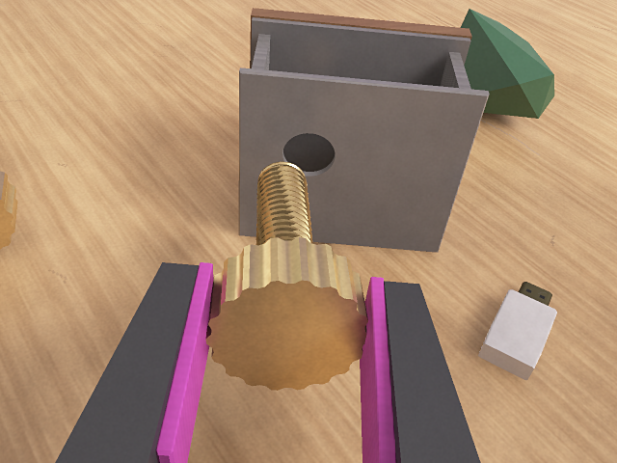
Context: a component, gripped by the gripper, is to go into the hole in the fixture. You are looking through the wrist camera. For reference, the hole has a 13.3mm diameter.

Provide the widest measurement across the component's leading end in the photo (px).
48 px
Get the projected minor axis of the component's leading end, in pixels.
40 px
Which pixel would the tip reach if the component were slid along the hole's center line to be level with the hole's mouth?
(284, 155)
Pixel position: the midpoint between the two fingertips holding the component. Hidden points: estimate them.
(289, 297)
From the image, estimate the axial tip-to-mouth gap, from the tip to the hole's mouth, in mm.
10.7 mm
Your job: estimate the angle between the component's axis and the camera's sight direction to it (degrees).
34°
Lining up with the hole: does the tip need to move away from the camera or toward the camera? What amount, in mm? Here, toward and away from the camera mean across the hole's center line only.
toward, 0.6 mm
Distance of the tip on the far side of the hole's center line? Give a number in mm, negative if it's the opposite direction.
0.6
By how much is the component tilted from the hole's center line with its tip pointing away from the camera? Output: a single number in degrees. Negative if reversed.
5
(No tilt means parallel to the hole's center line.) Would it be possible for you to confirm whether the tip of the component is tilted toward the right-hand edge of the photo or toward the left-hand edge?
It is tilted toward the left-hand edge.
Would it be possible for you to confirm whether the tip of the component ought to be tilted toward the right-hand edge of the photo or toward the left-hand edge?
It ought to be tilted toward the right-hand edge.
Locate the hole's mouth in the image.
(308, 155)
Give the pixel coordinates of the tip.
(282, 181)
